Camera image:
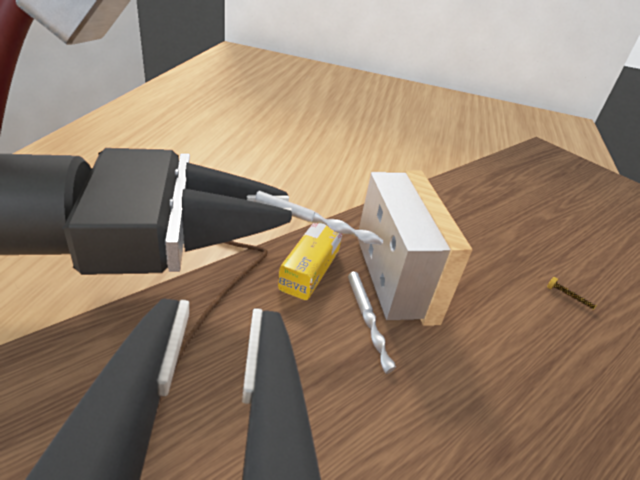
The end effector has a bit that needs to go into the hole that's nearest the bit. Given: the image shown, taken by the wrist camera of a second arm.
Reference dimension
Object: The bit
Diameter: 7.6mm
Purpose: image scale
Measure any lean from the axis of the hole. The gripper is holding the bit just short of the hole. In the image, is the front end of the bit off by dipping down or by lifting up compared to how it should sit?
down

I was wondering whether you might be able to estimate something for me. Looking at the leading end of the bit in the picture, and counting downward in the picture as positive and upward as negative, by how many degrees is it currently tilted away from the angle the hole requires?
+20°

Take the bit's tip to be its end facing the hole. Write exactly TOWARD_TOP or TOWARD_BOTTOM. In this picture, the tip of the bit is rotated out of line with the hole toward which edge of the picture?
TOWARD_BOTTOM

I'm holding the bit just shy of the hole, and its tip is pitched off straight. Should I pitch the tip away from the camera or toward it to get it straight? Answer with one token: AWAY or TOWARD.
AWAY

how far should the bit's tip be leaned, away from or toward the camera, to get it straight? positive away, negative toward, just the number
+5°

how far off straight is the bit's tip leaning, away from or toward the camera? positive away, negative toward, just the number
-5°
